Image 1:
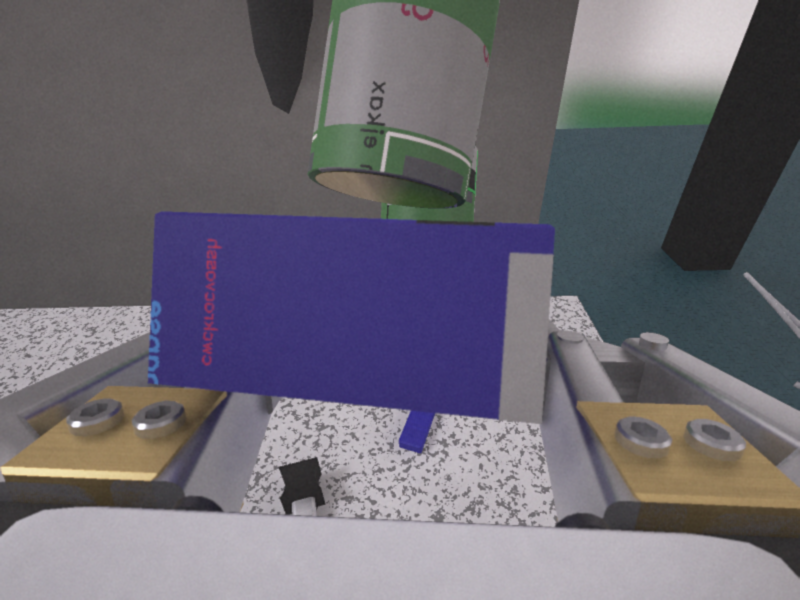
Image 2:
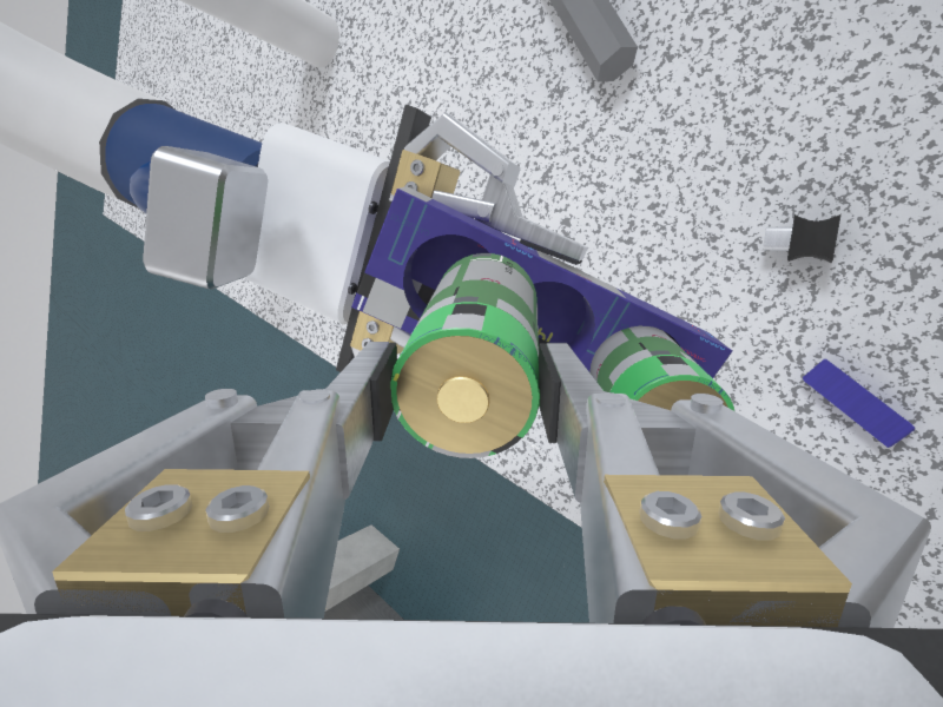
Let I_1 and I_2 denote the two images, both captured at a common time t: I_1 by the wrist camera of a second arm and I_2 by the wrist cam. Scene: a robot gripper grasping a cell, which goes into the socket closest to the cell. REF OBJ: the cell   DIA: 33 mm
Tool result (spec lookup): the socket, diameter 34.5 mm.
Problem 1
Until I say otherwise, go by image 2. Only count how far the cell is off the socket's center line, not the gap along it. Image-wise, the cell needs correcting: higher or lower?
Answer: Higher
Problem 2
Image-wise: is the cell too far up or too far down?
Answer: Too far down
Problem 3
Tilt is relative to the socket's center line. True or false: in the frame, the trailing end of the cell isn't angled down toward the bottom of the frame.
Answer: False
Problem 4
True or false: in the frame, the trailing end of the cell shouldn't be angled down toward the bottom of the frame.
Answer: True
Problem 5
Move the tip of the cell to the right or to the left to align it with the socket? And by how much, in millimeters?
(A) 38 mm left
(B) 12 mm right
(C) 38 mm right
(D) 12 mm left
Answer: D
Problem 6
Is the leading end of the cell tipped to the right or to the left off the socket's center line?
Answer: right
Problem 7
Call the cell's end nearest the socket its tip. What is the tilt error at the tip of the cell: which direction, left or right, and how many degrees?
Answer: Right, 4°
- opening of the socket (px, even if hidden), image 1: (383, 246)
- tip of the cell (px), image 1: (386, 192)
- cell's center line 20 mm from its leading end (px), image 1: (402, 95)
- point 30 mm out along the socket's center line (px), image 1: (393, 76)
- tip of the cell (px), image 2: (486, 302)
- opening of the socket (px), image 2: (451, 284)
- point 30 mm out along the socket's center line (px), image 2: (443, 307)
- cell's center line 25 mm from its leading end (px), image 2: (479, 332)
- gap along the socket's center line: 13 mm
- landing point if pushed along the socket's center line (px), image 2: (486, 293)
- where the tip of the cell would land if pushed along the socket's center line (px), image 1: (383, 252)
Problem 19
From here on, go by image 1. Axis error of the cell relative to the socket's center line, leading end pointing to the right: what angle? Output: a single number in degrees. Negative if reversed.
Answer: -6
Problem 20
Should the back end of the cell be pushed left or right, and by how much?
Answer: Left, 6°
